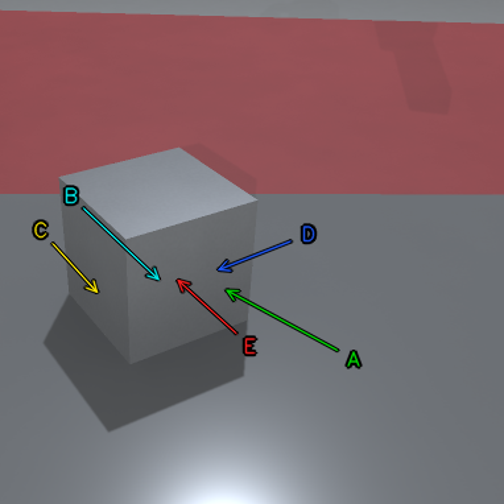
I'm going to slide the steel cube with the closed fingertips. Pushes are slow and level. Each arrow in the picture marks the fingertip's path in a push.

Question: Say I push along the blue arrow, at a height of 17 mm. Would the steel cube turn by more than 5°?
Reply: Yes.

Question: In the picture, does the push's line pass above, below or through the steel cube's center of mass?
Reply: Below it
